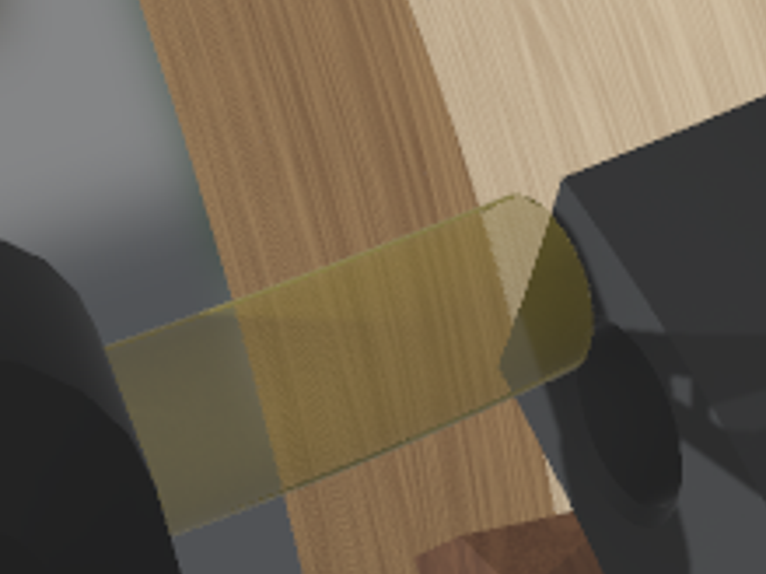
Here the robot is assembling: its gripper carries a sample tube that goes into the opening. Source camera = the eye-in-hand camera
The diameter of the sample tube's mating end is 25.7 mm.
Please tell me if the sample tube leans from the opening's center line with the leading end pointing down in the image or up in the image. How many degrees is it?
Up, 1.3°

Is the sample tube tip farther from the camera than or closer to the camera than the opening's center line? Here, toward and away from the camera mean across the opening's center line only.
Farther

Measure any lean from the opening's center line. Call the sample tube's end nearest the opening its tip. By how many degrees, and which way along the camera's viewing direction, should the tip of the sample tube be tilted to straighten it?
2.3° toward the camera

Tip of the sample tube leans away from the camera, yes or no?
Yes
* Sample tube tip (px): (543, 280)
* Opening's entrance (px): (616, 422)
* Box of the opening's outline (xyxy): [566, 328, 673, 514]
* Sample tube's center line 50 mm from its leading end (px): (218, 412)

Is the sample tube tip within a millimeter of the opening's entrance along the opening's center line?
Yes
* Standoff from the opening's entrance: 1 mm
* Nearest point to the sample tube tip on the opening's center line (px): (612, 424)
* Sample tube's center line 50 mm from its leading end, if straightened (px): (214, 406)
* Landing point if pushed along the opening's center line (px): (547, 279)
